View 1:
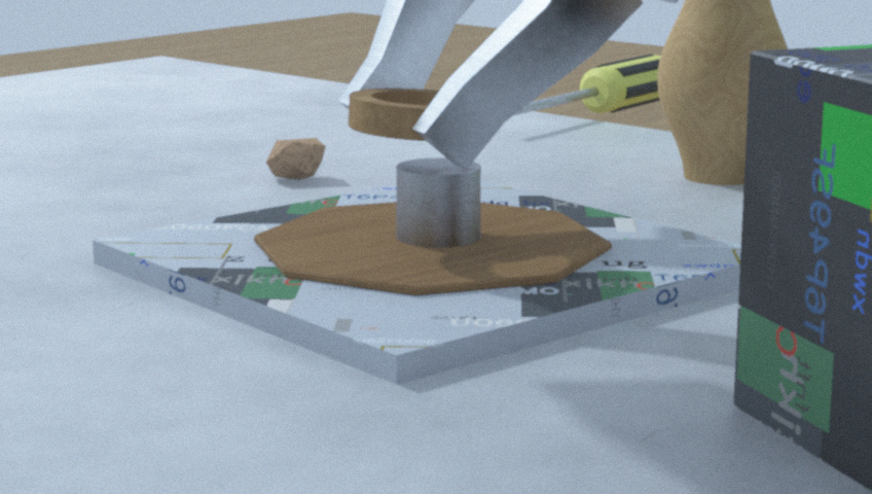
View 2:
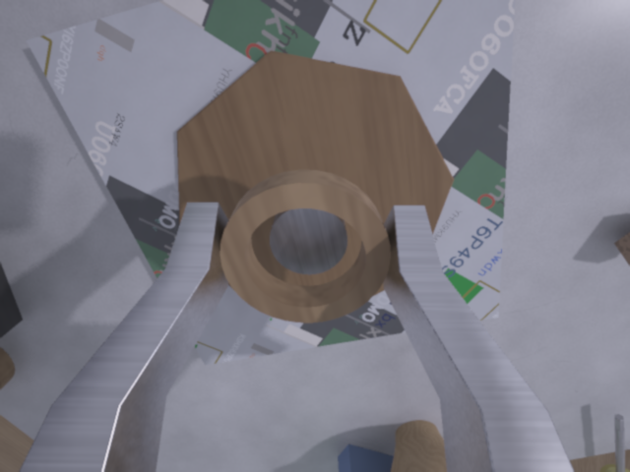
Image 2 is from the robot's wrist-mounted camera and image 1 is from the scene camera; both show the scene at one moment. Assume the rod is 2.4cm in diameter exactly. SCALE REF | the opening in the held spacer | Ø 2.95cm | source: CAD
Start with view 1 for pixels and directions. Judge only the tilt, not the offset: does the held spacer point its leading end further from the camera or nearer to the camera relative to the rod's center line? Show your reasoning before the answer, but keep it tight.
Leading end at (421, 129)
10 mm back along its center line: (423, 94)
If it were straight, that would be at (421, 94)
The difference has a component of 0.2 px further from the camera
At about 0.59 px/mm, that's 0.2 / 0.59 = 0.3 mm
Its tail end leans asin(0.3 / 10) = 2° that way, so its leading end points nearer to the camera
Answer: nearer

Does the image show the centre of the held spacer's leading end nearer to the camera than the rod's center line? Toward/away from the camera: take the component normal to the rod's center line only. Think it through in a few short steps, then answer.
View 1: leading end at (421, 129), rod at (438, 166)
View 2: leading end at (306, 243), rod at (308, 242)
Let g be the gap along the axis, d the offset away from view 1's camera, and s the offset to the right in view 1
s ≈ -4.8 mm
In view 1 it looks 10.2 mm out along the axis: 0.98 g + 0.21 d = 10.2
In view 2 it looks -0.6 mm across the axis (right is positive): 0.91 d - 0.42 s = -0.6
Solving: g = 11.0 mm, d = -2.9 mm
Answer: yes

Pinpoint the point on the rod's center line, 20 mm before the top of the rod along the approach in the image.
(438, 96)

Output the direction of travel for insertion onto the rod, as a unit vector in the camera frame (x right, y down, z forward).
[0.00, 0.97, 0.25]

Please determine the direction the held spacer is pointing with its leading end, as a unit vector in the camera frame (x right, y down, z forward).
[-0.06, 0.97, 0.22]

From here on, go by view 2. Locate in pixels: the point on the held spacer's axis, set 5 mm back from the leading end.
(306, 253)

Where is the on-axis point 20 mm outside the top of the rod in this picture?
(306, 279)

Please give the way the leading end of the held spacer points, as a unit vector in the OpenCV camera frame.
[0.00, -0.52, 0.86]

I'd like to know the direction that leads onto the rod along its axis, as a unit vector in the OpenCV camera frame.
[0.00, -0.45, 0.89]

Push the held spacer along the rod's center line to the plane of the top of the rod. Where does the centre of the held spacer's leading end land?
(307, 225)

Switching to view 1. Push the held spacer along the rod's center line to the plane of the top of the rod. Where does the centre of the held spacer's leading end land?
(421, 168)

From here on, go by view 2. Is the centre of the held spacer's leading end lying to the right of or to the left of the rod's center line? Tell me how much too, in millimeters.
left, 0.6 mm

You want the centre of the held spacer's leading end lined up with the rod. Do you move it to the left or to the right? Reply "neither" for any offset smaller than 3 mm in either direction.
neither
